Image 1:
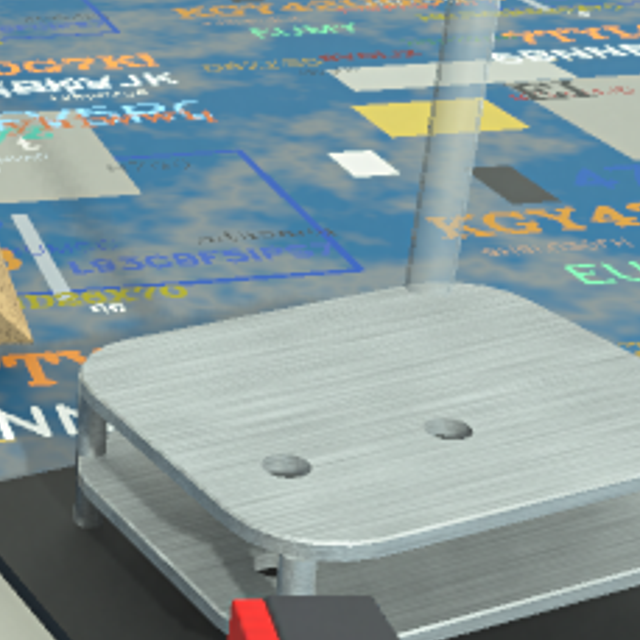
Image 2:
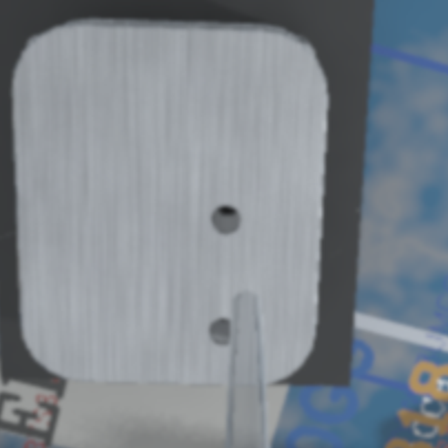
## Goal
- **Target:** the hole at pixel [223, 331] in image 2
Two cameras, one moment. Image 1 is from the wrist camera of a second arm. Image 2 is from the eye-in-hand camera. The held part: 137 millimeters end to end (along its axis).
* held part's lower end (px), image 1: (428, 288)
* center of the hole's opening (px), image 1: (286, 466)
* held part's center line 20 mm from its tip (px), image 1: (451, 144)
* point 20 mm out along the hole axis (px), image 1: (298, 337)
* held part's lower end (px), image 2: (246, 304)
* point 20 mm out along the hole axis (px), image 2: (220, 365)
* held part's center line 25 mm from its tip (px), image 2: (246, 347)
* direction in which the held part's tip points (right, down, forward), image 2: [-0.01, -0.24, 0.97]
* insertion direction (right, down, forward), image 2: [-0.01, -0.27, 0.96]
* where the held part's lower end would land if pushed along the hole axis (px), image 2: (246, 266)
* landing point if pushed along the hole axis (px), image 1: (406, 459)
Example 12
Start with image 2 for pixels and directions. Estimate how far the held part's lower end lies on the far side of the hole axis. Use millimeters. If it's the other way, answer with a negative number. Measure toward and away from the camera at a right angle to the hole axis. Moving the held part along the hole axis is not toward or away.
-16
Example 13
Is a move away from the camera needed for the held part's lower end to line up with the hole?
yes
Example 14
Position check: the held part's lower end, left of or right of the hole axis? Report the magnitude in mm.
5 mm right
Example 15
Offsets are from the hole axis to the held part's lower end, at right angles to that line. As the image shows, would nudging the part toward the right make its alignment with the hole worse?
Yes
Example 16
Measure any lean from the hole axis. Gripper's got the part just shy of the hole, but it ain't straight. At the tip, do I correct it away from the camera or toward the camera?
Toward
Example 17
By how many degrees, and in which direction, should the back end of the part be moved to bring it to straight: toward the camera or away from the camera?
2°, away from the camera
